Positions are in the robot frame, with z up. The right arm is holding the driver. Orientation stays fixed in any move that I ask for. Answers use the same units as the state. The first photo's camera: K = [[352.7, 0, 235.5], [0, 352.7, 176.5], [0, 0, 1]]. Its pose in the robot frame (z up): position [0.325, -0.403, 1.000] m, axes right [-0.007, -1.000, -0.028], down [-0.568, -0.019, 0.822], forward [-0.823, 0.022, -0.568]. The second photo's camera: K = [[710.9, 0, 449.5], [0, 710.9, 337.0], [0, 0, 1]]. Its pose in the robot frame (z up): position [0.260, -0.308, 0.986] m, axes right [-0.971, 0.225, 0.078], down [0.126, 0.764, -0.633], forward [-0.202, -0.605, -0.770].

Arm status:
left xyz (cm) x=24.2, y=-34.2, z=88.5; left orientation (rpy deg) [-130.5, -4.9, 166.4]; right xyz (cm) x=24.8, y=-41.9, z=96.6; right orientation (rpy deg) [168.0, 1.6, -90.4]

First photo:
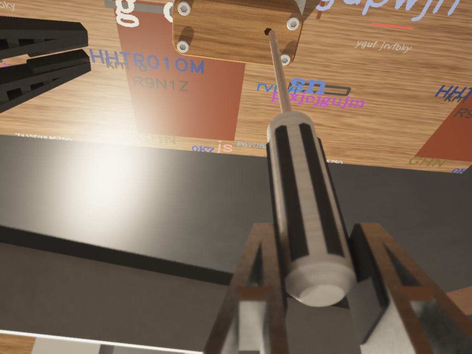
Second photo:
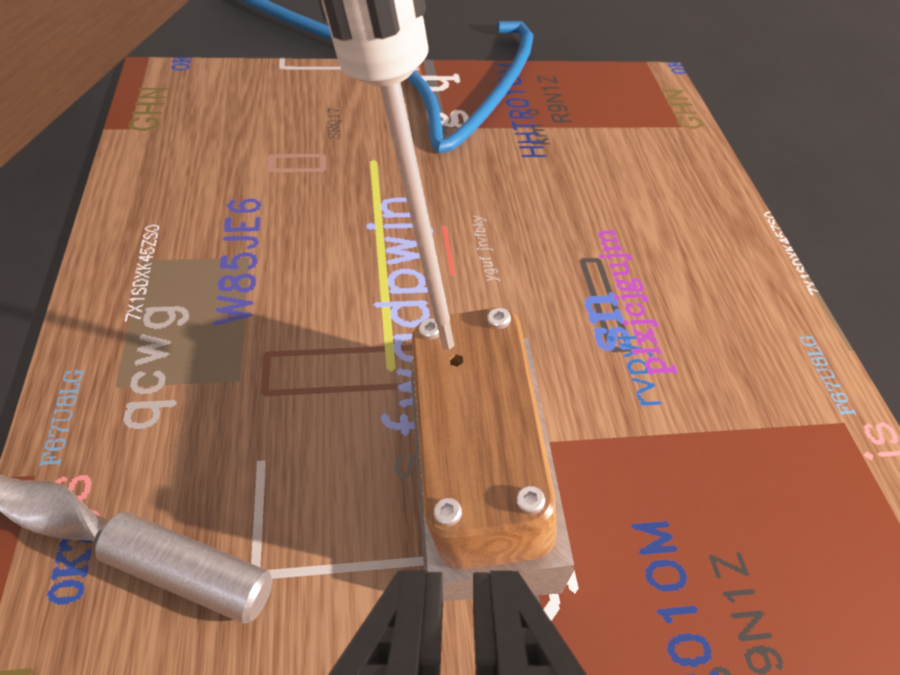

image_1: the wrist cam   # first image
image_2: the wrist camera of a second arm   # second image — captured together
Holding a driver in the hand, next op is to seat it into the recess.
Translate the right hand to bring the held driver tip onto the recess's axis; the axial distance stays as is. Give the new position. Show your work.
Now at x=24.8, y=-41.9, z=96.6
Move by x=-0.1, y=0.1, z=0.0
x: 24.8 - 0.1 = 24.7
y: -41.9 + 0.1 = -41.8
z: 96.6 + 0.0 = 96.6
=> x=24.7, y=-41.8, z=96.6
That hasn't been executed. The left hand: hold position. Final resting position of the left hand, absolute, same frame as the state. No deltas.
x=24.2, y=-34.2, z=88.5
